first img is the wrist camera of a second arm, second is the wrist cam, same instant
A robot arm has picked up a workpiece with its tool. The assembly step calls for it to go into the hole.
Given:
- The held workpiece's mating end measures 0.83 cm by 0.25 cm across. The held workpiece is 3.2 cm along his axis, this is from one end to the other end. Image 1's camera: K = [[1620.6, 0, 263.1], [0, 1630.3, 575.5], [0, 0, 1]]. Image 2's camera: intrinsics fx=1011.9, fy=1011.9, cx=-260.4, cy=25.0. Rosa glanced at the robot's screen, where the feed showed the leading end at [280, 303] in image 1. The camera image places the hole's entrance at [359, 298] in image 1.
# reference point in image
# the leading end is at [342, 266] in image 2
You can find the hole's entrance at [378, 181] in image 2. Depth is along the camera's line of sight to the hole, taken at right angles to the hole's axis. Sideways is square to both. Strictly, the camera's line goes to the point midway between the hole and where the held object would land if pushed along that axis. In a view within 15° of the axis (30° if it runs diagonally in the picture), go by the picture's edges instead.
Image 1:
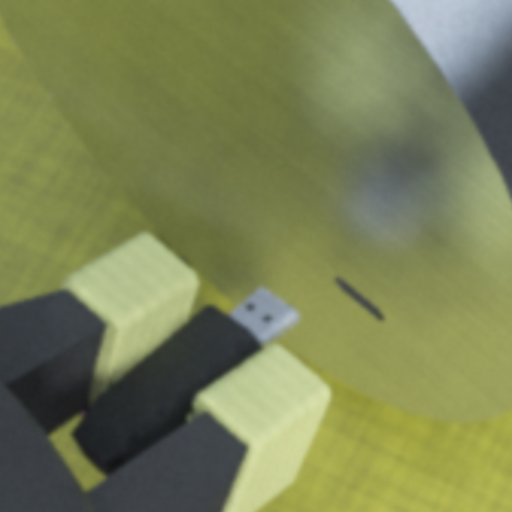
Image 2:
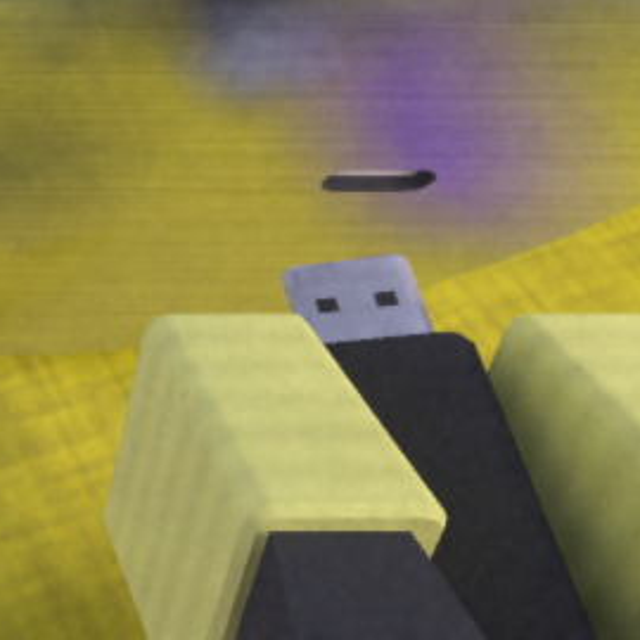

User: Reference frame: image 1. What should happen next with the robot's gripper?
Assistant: Swing the workpiece's back end 4° toward the bottom of the picture, pivoting on its leading end. Twist it 25° clockwise, as seen from its back end. Move the workpiece 6.8 mm toward the bottom of the picture and 0.8 mm toward the viewer. Then push it straight in.
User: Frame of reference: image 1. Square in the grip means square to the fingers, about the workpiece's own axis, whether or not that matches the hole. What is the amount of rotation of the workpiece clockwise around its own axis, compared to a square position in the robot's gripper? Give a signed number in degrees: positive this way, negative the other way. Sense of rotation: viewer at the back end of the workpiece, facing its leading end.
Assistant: -25
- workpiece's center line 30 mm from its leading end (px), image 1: [109, 449]
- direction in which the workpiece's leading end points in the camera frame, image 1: [0.73, -0.65, 0.19]
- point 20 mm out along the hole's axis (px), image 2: [501, 439]
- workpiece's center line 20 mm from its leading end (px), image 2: [445, 569]
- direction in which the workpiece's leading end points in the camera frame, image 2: [0.07, -0.76, 0.64]
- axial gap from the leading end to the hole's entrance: 8.2 mm
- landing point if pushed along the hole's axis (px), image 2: [301, 171]
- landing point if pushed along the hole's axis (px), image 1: [322, 262]
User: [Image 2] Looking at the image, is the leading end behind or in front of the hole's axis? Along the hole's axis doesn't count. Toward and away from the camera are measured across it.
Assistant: in front
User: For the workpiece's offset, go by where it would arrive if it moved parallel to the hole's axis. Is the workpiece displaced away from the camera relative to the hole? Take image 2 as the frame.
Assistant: No
